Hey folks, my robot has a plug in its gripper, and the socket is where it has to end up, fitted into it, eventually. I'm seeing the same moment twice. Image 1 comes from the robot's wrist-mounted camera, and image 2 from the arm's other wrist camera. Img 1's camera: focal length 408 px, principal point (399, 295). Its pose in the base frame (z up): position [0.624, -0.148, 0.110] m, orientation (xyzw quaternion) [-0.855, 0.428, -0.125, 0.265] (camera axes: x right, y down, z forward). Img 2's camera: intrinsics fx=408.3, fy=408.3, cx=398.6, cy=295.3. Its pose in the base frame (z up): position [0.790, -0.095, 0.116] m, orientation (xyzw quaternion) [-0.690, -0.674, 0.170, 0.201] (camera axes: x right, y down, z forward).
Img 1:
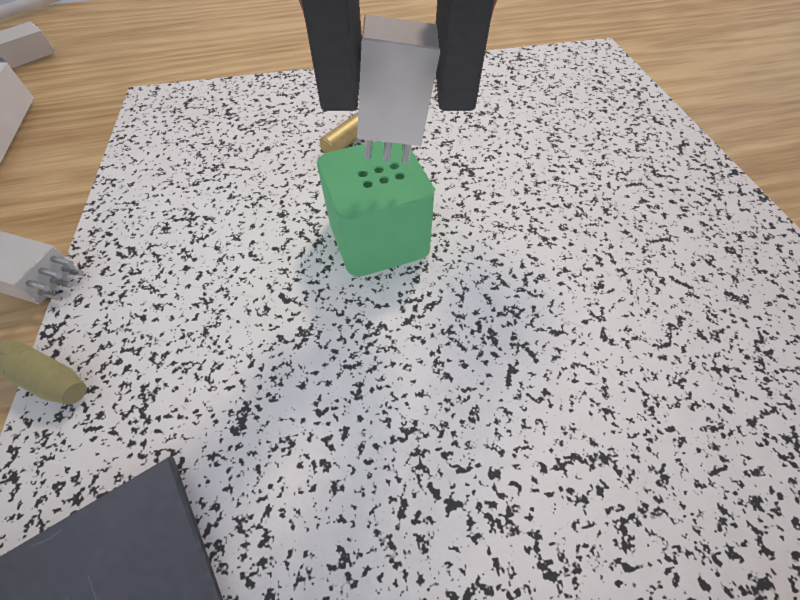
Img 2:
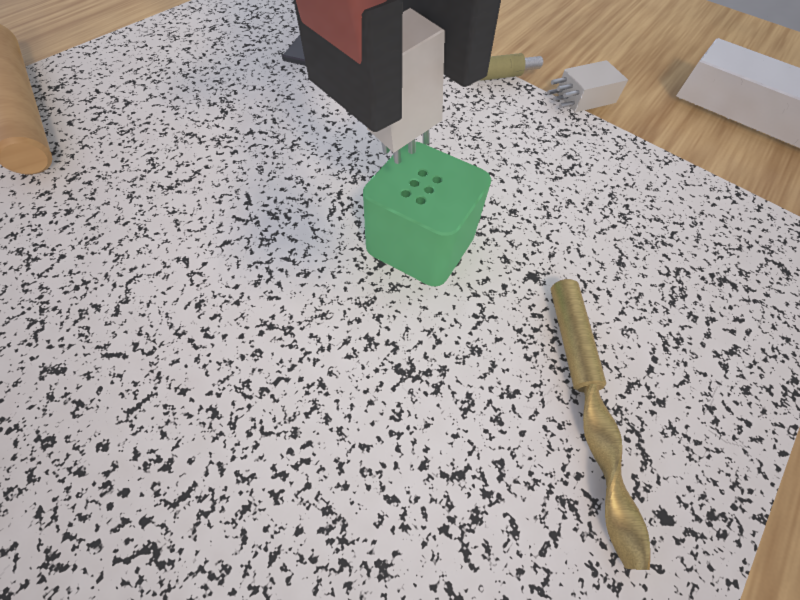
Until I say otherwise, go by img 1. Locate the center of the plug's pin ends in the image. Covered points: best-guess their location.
(386, 152)

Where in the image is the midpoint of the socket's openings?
(381, 174)

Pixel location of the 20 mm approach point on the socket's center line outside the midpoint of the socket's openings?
(377, 113)

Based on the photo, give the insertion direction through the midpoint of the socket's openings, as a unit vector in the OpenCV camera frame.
[0.01, 0.56, 0.83]

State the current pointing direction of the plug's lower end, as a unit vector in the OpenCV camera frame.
[-0.13, 0.55, 0.82]

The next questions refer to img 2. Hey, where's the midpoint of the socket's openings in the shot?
(421, 185)

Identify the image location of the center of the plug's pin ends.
(406, 146)

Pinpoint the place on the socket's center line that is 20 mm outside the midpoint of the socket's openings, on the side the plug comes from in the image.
(428, 128)

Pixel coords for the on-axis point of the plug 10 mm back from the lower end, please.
(403, 116)

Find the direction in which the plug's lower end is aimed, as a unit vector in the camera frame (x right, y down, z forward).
[0.07, 0.43, 0.90]

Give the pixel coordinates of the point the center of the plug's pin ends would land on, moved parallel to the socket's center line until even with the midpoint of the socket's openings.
(404, 178)

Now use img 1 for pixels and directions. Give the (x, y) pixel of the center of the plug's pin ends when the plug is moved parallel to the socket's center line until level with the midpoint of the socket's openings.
(388, 186)

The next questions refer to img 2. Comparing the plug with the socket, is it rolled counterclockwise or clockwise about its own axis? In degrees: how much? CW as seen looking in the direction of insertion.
20° clockwise

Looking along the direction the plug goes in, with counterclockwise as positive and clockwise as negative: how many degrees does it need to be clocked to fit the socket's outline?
20°

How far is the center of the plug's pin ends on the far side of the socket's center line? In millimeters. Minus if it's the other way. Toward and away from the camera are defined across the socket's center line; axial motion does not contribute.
2

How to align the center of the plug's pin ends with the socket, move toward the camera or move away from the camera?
toward

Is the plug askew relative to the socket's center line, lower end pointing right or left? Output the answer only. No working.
right

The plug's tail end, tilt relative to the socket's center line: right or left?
left

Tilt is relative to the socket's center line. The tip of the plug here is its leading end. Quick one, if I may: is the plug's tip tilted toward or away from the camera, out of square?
Away

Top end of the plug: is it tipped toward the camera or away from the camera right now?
toward

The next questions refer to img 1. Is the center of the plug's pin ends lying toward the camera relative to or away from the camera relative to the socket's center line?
toward

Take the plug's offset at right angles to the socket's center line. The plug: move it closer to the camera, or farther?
Farther
